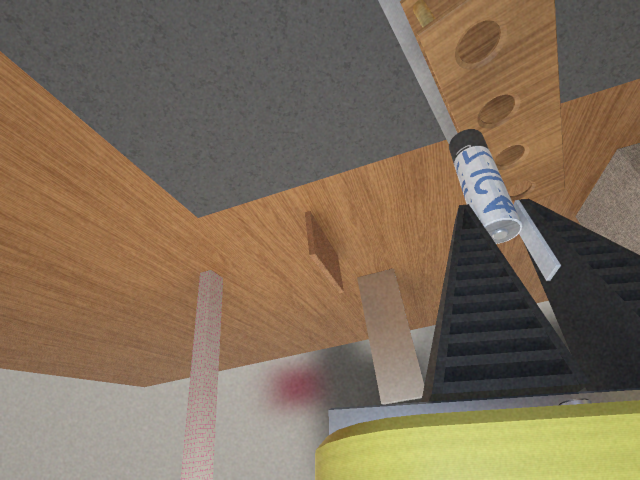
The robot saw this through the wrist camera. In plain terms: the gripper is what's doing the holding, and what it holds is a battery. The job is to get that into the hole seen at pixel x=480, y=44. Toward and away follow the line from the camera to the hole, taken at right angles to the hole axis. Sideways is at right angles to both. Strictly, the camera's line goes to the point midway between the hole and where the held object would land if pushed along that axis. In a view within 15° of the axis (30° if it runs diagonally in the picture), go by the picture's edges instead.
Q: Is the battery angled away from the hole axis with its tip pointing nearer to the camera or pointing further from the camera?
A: further
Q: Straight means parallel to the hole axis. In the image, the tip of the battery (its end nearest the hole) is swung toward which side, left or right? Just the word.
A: right
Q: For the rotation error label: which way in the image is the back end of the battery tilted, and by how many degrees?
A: Left, 3°
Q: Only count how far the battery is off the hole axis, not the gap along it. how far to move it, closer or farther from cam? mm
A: closer, 26.9 mm
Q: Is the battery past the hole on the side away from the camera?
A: Yes
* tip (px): (465, 142)
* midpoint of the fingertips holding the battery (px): (490, 209)
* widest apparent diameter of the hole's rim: 51 px
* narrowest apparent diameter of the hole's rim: 32 px
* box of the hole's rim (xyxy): [459, 22, 502, 65]
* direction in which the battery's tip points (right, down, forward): [0.02, -0.80, 0.60]
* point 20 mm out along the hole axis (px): (503, 75)
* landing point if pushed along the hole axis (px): (455, 123)
